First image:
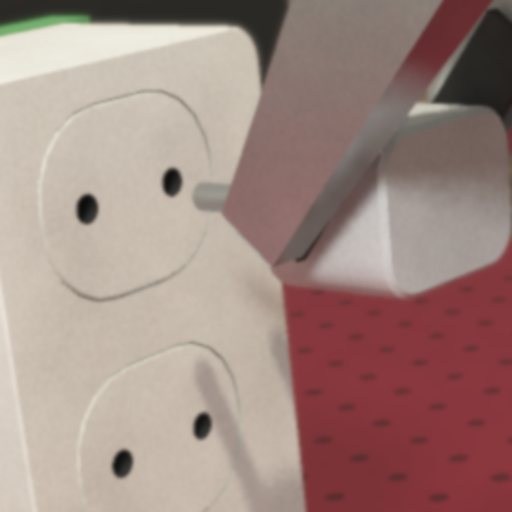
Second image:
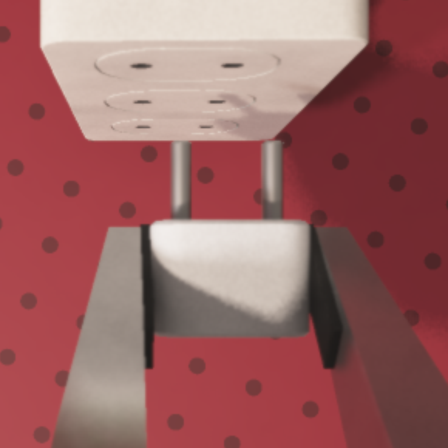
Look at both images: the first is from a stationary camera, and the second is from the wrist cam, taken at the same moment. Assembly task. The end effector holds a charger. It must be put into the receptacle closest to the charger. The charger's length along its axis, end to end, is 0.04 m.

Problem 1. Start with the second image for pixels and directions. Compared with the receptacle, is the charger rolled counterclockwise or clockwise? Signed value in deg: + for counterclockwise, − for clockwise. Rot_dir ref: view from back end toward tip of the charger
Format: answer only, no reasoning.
-2
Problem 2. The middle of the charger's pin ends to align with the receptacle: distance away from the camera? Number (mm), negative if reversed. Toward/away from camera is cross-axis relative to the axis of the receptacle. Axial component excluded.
0
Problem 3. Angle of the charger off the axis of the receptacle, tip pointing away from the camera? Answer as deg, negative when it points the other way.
0
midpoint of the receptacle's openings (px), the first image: (130, 195)
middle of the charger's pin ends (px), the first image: (241, 183)
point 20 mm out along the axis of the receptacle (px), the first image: (226, 204)
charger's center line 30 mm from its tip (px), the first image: (396, 196)
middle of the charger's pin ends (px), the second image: (226, 141)
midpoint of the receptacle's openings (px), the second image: (186, 65)
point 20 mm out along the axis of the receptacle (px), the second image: (186, 161)
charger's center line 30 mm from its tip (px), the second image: (226, 285)
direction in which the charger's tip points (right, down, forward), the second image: [0.00, -1.00, 0.00]
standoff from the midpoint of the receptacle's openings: 16 mm
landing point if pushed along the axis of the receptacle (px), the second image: (226, 64)
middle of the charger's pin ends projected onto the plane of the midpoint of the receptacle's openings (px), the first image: (166, 177)
